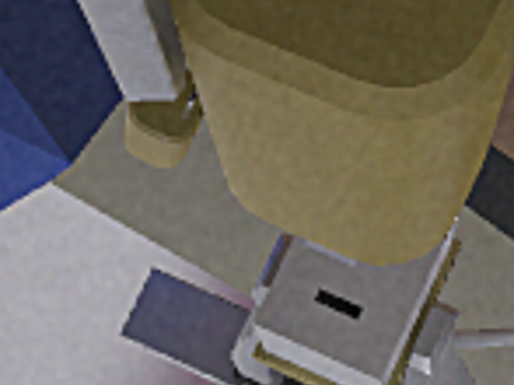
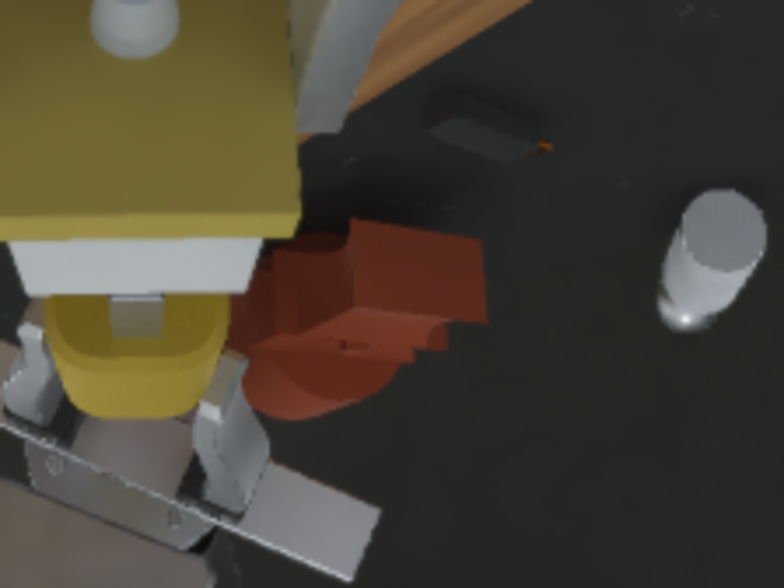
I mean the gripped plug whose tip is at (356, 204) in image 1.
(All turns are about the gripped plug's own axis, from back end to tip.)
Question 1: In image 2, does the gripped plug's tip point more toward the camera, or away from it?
toward
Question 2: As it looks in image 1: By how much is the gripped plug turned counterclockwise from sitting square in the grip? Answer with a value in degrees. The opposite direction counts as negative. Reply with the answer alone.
-25.5
